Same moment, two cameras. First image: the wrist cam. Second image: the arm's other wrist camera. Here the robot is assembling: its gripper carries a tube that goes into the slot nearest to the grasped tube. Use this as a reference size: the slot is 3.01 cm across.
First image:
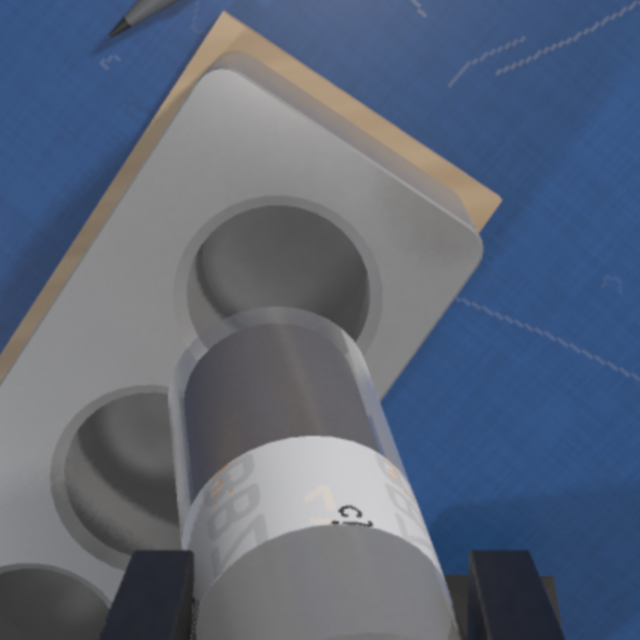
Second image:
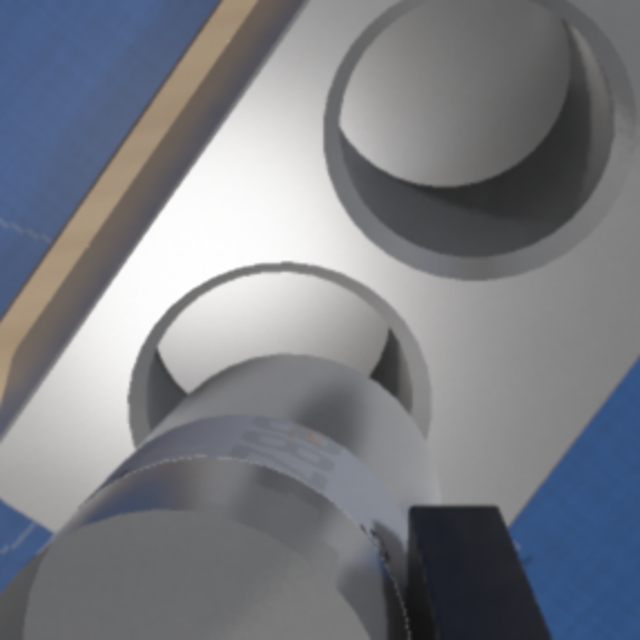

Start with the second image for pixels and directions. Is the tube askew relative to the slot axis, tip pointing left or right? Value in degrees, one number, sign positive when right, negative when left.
8

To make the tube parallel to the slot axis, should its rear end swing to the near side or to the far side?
far side

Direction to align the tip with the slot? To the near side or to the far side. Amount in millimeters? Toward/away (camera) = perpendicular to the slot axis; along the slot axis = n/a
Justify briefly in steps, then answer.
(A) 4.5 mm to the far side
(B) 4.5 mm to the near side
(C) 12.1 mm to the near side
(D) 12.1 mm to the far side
The second image: tip at [293, 499], slot at [279, 406]
The first image: tip at [268, 392], slot at [278, 298]
Let g be the gap along the axis, d the offset away from the second image's camera, and s the offset to the right in the second image
s ≈ 0.5 mm
In the second image it looks 8.8 mm out along the axis: 0.4 g + 0.92 d = 8.8
In the first image it looks 13.1 mm out along the axis: 0.27 g - 0.93 d + 0.24 s = 13.1
Solving: g = 32.4 mm, d = -4.5 mm
=> A
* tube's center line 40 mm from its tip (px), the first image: [311, 580]
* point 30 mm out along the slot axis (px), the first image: [269, 355]
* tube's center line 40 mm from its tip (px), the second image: [231, 620]
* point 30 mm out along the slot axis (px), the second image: [291, 530]
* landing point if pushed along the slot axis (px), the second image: [280, 367]
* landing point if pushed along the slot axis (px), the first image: [278, 325]

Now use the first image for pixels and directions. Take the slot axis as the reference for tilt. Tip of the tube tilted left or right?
Left

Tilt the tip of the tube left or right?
Right

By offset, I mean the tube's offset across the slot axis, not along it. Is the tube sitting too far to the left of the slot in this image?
No

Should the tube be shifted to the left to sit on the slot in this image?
Yes
